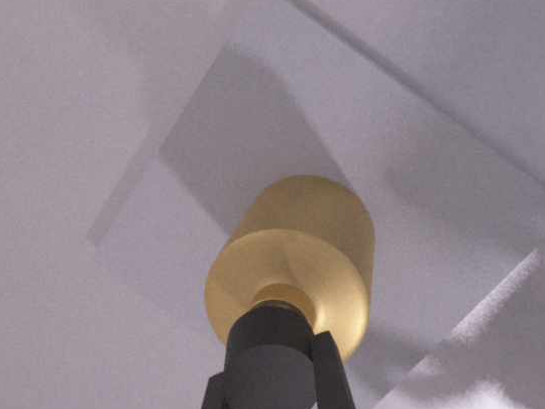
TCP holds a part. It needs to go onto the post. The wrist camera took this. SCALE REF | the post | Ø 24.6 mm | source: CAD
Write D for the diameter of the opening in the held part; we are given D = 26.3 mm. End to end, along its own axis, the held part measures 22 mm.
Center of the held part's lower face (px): (271, 344)
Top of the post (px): (277, 329)
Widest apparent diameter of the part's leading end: 89 px
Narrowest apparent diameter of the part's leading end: 75 px
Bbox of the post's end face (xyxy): [244, 299, 310, 357]
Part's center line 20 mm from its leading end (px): (271, 382)
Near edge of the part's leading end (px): (283, 307)
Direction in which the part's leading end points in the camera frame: [0.00, -0.36, 0.93]
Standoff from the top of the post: 8.9 mm
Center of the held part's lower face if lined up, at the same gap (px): (272, 343)

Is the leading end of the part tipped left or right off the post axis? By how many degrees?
Left, 11°

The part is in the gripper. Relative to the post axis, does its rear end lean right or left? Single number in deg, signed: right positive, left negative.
11
